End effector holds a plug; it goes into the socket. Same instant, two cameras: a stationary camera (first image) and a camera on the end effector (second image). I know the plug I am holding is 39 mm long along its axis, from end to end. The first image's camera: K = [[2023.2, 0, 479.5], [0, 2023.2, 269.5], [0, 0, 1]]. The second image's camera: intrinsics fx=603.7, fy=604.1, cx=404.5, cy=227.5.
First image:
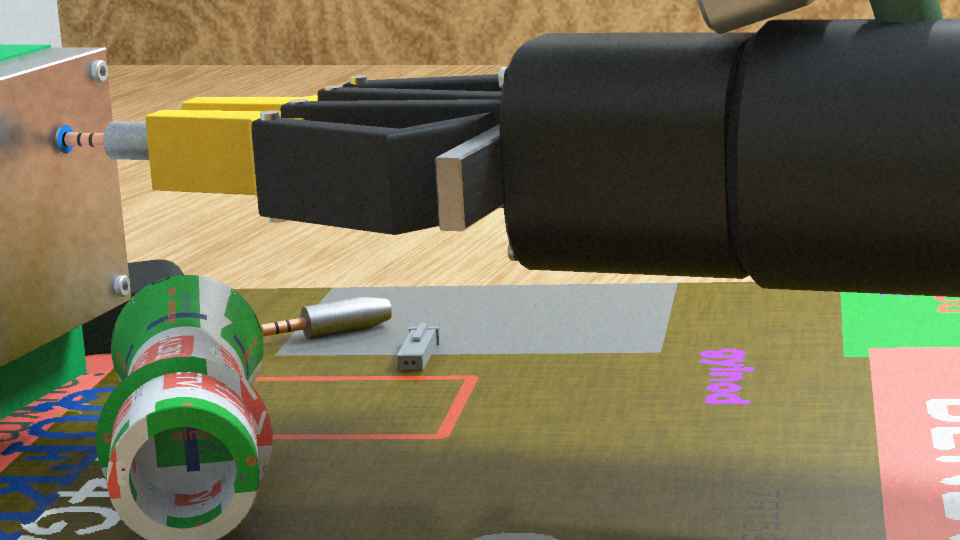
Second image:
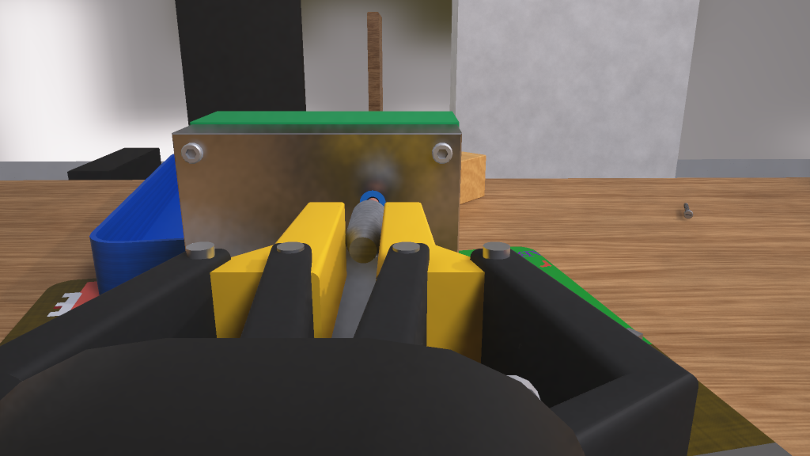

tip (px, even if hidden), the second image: (372, 203)
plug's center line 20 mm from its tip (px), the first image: (133, 140)
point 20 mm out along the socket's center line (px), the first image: (133, 140)
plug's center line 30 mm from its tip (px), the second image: (365, 236)
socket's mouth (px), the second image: (372, 203)
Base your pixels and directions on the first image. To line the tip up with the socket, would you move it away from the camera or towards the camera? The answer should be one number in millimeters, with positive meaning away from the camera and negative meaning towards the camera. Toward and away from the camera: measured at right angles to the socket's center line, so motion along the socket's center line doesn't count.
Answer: 0
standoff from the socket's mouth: 0 mm
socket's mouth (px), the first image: (66, 139)
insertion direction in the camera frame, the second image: [0.00, -0.30, 0.95]
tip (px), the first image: (66, 139)
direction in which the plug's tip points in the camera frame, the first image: [-0.93, -0.04, 0.37]
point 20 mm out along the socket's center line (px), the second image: (368, 223)
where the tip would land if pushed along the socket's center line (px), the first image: (66, 139)
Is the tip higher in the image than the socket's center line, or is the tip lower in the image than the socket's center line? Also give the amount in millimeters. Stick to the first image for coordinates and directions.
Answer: 0 mm
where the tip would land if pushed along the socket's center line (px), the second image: (372, 203)
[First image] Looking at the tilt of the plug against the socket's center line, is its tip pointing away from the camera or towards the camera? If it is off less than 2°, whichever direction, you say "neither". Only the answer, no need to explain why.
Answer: neither
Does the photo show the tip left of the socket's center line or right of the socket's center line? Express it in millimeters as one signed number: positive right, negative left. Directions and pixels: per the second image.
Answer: 0
